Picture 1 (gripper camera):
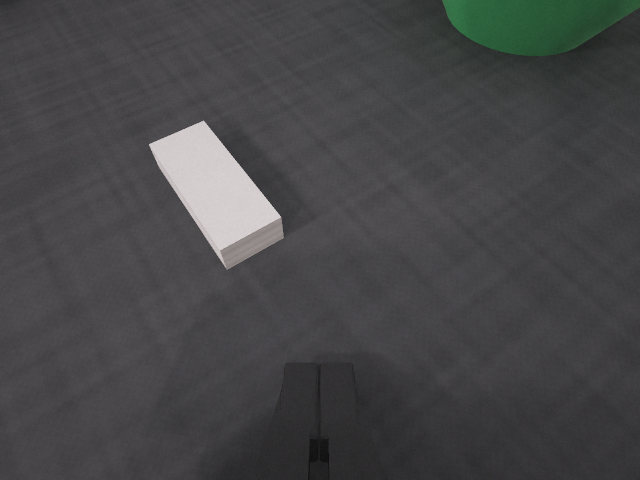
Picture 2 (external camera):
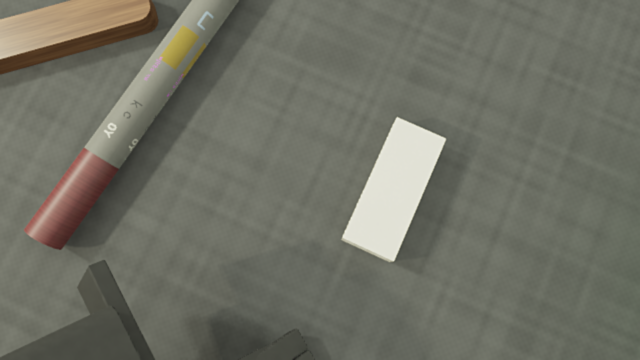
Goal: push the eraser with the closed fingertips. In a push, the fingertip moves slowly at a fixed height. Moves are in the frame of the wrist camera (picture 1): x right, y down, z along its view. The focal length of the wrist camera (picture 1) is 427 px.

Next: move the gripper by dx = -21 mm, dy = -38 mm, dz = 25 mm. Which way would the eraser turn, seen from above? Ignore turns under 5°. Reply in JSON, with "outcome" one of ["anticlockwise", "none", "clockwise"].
{"outcome": "none"}

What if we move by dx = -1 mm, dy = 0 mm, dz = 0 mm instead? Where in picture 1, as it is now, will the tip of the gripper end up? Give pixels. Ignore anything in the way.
[315, 373]

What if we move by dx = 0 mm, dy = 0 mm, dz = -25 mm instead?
[320, 409]
